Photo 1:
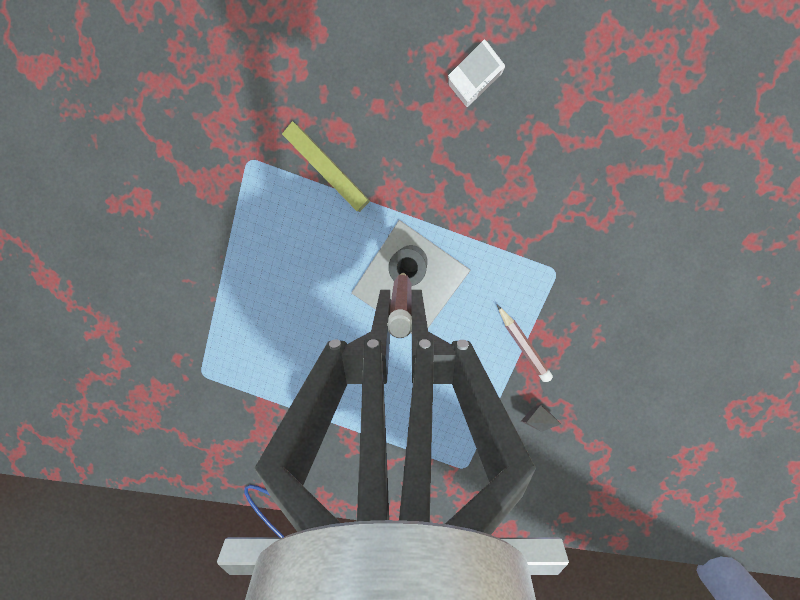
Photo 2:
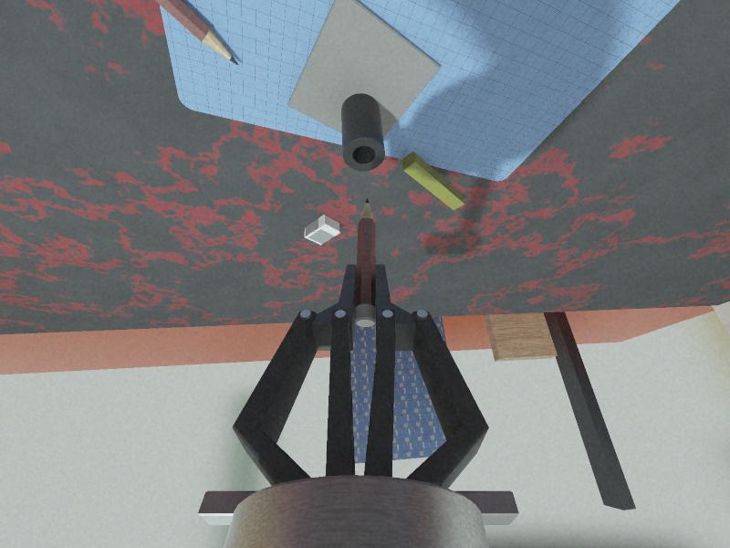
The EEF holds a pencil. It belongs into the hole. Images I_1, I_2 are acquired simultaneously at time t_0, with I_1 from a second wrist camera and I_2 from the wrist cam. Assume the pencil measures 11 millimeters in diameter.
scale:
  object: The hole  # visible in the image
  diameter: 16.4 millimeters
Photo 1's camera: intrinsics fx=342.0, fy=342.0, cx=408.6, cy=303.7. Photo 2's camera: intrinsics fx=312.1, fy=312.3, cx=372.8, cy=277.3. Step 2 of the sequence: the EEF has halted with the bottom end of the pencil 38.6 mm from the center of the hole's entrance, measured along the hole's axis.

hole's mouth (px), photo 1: (407, 267)
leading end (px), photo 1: (403, 273)
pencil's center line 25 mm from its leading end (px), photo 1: (402, 283)
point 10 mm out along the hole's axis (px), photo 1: (406, 269)
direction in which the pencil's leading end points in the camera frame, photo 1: [0.00, -0.35, 0.94]
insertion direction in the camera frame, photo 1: [0.07, -0.23, 0.97]
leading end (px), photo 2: (367, 198)
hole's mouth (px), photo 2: (364, 155)
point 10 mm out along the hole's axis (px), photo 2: (364, 166)
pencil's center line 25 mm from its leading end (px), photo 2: (366, 226)
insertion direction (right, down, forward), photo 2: [-0.07, -0.89, 0.44]
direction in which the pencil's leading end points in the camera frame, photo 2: [0.00, -0.83, 0.55]
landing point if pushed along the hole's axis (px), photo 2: (363, 157)
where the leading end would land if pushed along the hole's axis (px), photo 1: (407, 266)
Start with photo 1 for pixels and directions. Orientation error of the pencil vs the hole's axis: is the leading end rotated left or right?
left
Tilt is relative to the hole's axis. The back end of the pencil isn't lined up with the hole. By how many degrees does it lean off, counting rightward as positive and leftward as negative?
+4°
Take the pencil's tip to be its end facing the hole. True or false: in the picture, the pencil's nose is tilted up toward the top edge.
True
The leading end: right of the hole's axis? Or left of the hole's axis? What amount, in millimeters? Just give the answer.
0.1 mm right
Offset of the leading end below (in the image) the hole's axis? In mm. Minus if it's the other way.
-1.2
